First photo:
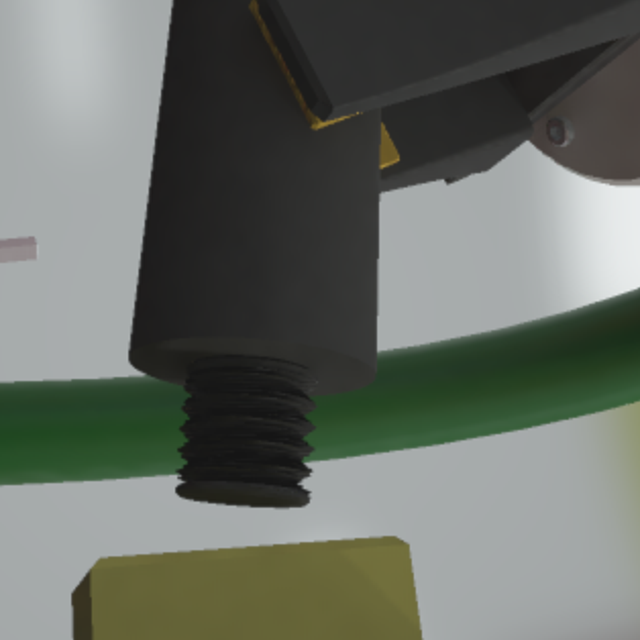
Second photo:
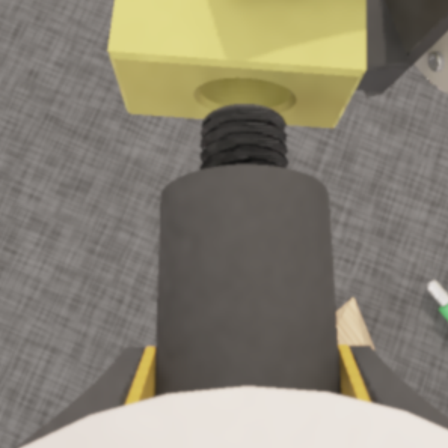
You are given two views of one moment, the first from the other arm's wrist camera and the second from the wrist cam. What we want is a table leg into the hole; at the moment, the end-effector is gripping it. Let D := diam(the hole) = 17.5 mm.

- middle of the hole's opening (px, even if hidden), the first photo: [210, 563]
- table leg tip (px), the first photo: [242, 500]
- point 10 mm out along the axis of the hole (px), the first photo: [203, 472]
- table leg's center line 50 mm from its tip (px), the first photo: [270, 106]
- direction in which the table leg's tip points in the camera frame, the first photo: [-0.07, 0.96, -0.28]
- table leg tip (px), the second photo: [243, 122]
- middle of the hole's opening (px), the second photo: [244, 98]
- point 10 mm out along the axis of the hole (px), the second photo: [241, 147]
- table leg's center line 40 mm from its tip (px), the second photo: [246, 347]
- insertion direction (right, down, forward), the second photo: [0.06, -0.94, 0.34]
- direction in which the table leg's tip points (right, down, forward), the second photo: [-0.01, -0.88, 0.47]
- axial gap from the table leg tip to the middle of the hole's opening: 6.5 mm
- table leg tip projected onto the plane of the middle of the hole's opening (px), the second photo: [245, 90]
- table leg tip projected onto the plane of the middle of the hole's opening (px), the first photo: [247, 560]
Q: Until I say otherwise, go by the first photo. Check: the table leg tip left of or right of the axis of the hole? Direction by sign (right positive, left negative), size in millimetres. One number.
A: 4.1
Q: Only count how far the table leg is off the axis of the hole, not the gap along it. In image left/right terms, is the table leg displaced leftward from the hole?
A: No
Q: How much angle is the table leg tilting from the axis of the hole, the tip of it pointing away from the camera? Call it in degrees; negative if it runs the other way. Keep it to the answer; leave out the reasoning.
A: 2
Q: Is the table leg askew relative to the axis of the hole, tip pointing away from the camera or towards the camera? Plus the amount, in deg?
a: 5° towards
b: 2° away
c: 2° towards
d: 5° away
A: b
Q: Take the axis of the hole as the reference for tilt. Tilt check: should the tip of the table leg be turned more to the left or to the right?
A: right
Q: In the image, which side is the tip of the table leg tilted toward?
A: Left
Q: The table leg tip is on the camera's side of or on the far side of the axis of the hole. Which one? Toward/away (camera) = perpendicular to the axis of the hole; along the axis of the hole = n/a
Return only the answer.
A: far side
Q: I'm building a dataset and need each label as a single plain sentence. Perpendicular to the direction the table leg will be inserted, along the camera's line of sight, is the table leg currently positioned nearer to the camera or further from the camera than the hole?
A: It is positioned further from the camera.
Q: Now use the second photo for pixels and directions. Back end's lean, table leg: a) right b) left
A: a
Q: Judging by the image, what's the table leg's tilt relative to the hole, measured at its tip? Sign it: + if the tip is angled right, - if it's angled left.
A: -4°
